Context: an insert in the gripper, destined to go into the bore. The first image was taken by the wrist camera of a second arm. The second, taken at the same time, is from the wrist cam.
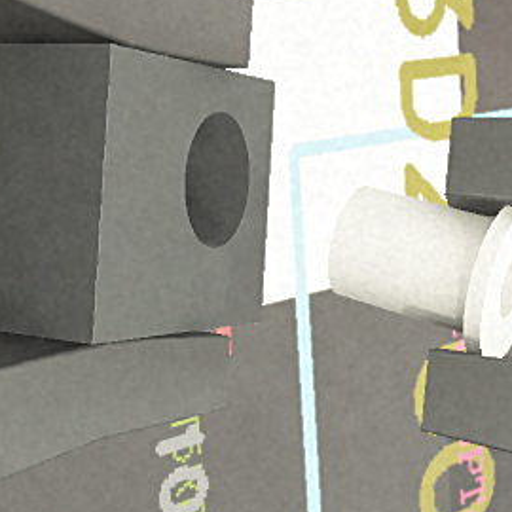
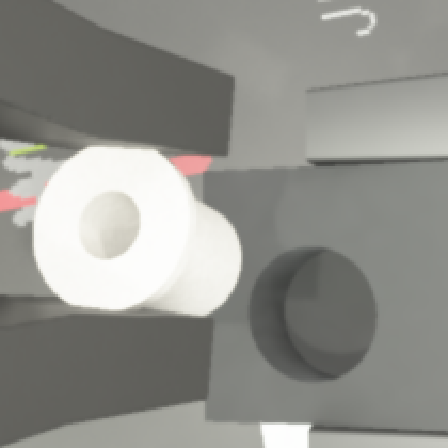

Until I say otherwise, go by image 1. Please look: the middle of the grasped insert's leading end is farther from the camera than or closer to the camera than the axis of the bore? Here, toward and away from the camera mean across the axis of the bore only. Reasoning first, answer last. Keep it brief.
Image 1: leading end at (353, 240), bore at (218, 179)
Image 2: leading end at (186, 261), bore at (311, 314)
Let g be the gap along the axis, d the offset away from image 1's camera, and s the offset downward in image 1
s ≈ 6.2 mm
In image 1 it looks 17.1 mm out along the axis: 0.88 g + 0.47 d - 0.01 s = 17.1
In image 2 it looks 14.3 mm out along the axis: 0.35 g + 0.93 d - 0.07 s = 14.3
Solving: g = 13.8 mm, d = 10.6 mm
Answer: farther
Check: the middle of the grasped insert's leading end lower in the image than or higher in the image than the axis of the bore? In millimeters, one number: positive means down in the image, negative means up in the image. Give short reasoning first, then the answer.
Leading end at (353, 240), bore at (218, 179)
Gap along the axis ≈ 13.9 mm
Pushed straight in, it lands at (253, 231)
Its miss has a component of 49.5 px down in the image
Scale that way ≈ 7.94 px/mm
Offset = 49.5 / 7.94 = 6.2 mm
Answer: +6.2
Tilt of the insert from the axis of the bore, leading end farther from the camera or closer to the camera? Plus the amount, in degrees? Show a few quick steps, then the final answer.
If it were straight, the insert would be seen about 68° from end-on
It's seen about 68° from end-on
Its back end leans 68 - 68 = 0°
Answer: 0°
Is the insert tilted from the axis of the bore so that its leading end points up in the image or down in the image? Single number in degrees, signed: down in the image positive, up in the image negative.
-11
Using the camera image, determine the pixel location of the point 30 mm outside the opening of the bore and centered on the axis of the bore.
(457, 193)
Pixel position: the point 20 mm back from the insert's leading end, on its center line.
(510, 284)
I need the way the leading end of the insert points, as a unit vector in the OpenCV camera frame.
[-0.82, -0.22, 0.54]
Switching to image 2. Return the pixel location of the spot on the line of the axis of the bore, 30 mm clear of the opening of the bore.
(210, 319)
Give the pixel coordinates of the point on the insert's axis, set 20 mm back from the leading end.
(110, 225)
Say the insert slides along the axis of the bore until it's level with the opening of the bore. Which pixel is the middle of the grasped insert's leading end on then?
(233, 263)
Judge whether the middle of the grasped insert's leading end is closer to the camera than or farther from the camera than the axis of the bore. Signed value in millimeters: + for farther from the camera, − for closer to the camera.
+10.3
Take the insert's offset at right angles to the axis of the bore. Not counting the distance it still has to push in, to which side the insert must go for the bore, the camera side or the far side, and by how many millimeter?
To the camera side, 10.3 mm.
